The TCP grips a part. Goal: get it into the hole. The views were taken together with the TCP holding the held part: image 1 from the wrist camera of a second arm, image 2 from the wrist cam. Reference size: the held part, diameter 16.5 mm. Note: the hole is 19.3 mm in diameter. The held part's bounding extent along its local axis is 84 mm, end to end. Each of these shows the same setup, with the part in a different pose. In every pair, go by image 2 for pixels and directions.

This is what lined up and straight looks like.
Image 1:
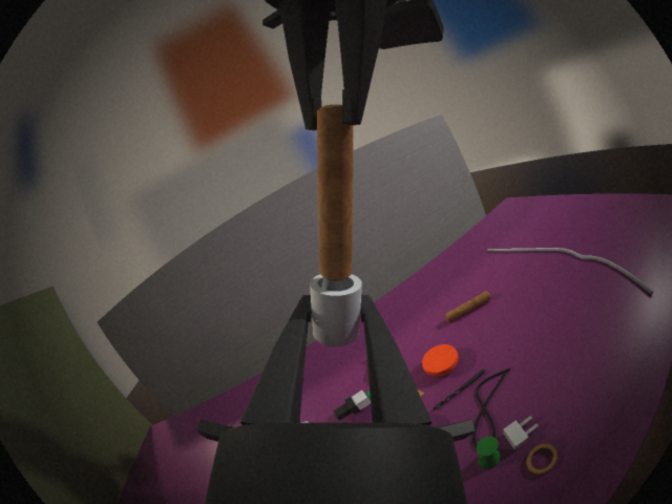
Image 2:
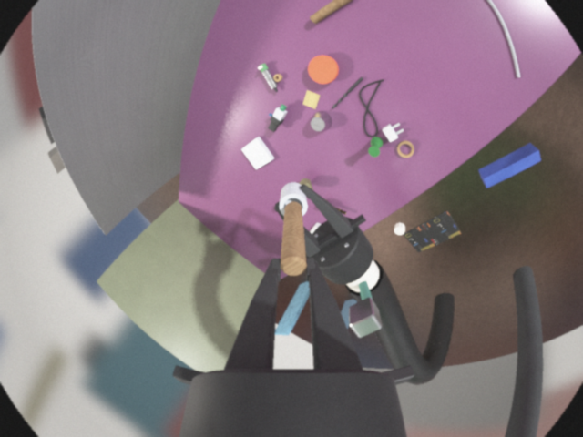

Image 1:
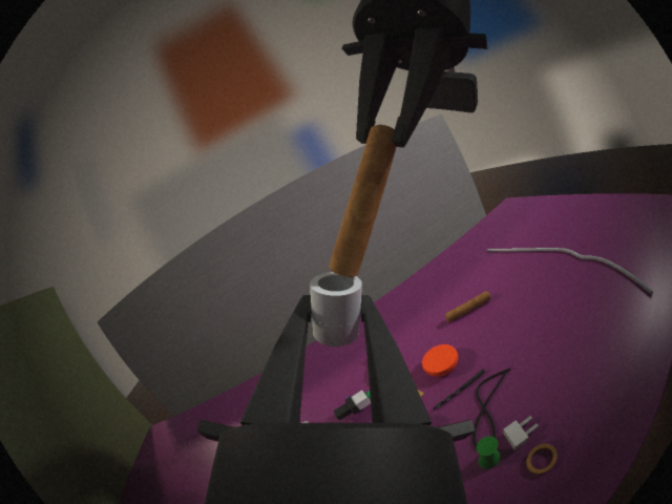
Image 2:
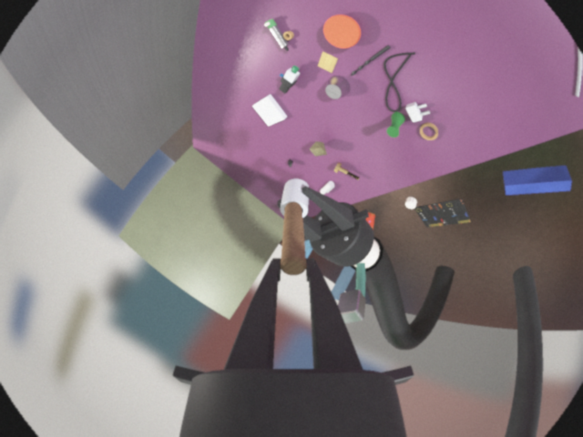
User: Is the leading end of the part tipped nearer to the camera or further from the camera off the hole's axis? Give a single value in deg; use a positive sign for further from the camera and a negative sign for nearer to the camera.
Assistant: 21
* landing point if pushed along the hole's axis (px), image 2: (293,206)
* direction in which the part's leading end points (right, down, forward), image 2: [0.01, -0.49, 0.87]

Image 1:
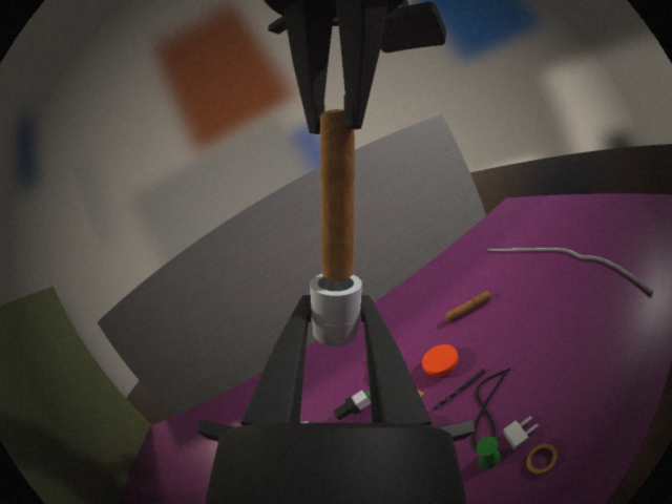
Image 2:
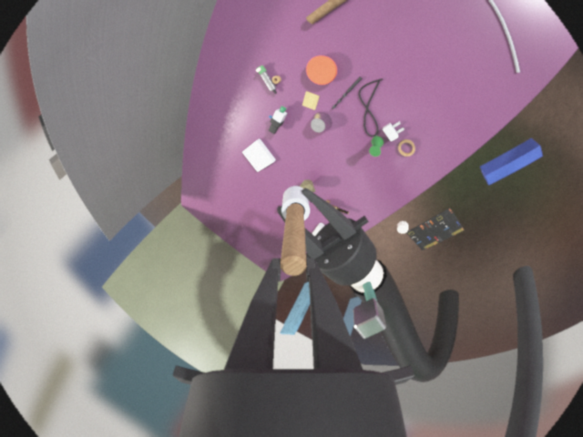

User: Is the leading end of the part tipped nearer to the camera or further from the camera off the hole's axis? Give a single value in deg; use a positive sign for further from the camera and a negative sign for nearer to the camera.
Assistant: 2
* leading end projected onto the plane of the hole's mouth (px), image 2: (295,209)
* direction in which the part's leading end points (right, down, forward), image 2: [0.03, -0.47, 0.88]

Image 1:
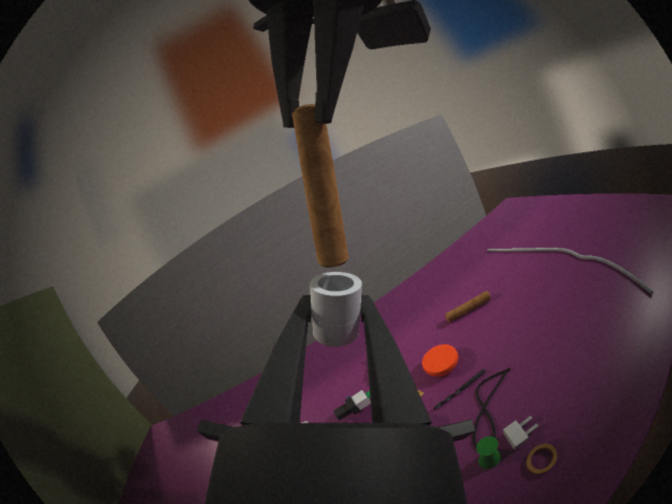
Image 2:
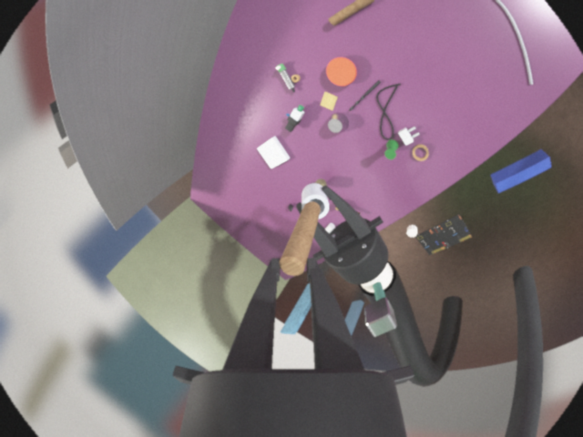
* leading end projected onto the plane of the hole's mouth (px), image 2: (311,204)
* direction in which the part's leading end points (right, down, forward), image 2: [0.24, -0.49, 0.84]
